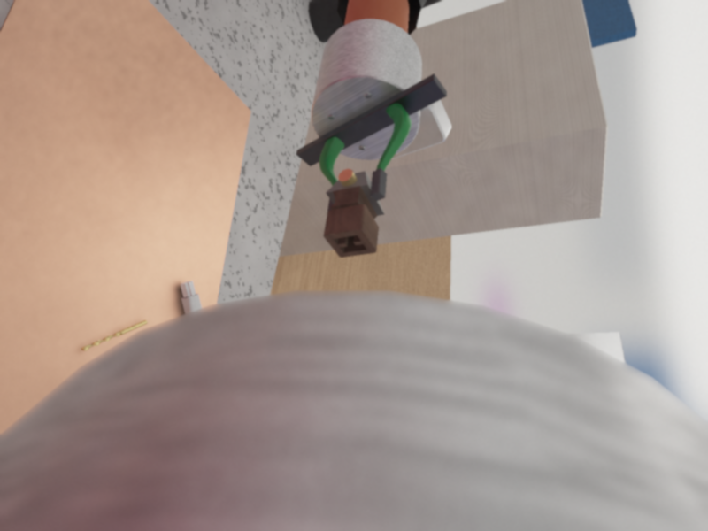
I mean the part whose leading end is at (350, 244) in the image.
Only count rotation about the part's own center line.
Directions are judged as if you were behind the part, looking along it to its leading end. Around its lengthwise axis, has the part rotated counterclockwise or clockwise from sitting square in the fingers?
counterclockwise
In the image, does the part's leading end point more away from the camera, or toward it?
toward
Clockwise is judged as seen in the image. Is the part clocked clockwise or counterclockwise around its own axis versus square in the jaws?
clockwise
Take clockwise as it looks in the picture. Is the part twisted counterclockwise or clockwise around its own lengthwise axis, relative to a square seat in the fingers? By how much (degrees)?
clockwise, 16°
